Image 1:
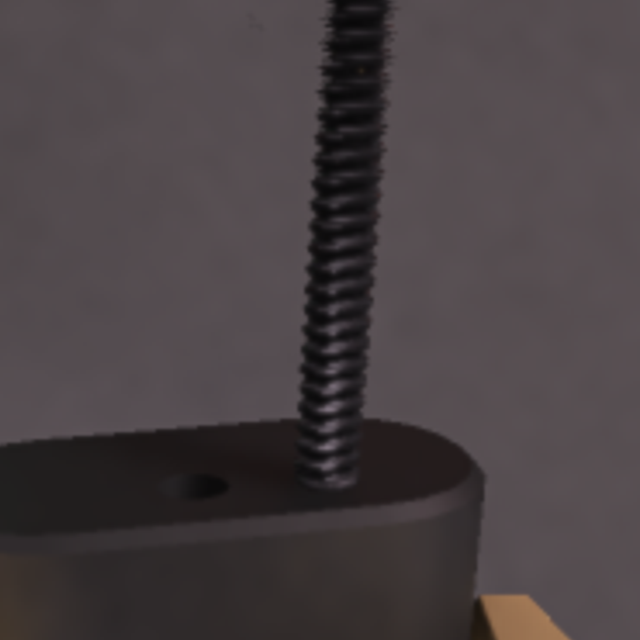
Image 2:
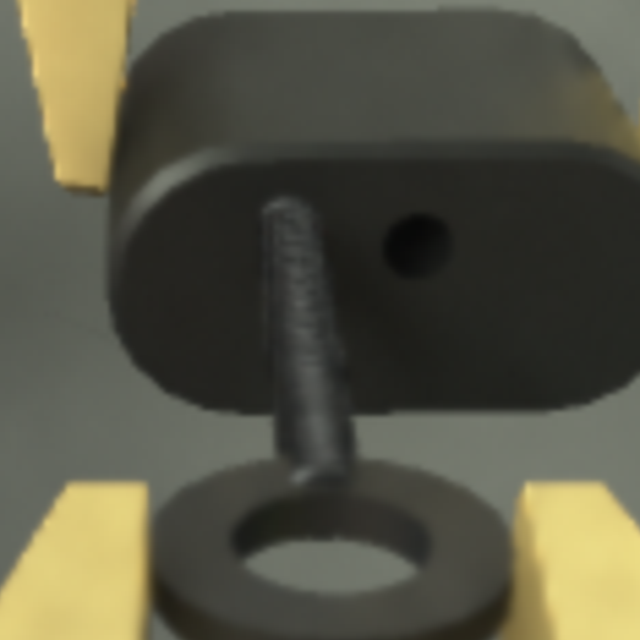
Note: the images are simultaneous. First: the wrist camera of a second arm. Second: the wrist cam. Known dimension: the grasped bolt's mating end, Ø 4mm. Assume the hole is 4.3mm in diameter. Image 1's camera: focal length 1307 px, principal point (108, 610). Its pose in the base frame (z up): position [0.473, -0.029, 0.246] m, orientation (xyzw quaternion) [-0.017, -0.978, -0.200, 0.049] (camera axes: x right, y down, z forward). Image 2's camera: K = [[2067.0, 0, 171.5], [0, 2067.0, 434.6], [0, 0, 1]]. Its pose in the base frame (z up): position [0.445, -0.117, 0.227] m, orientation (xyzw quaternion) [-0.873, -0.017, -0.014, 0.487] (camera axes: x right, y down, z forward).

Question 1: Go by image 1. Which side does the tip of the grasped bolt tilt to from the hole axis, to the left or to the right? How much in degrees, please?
1.6 degrees left
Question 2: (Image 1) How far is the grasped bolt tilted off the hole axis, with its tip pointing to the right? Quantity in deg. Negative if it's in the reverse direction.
-1.6
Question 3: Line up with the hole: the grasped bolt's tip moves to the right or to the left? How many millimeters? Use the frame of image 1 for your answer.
7.9 mm left
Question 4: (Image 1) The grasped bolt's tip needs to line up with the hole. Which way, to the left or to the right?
Left
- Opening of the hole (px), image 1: (193, 486)
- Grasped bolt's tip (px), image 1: (325, 480)
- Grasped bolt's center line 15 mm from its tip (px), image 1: (344, 223)
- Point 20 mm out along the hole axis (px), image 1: (190, 134)
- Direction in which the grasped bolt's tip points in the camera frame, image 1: [0.01, 0.88, 0.47]
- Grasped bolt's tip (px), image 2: (289, 226)
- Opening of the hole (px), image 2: (418, 246)
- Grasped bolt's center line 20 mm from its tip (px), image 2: (306, 370)
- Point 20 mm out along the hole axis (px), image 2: (464, 401)
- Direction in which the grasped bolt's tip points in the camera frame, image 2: [0.01, -0.45, 0.89]
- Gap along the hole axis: 0.2 mm
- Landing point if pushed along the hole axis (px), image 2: (289, 225)
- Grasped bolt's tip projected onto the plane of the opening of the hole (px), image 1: (325, 483)
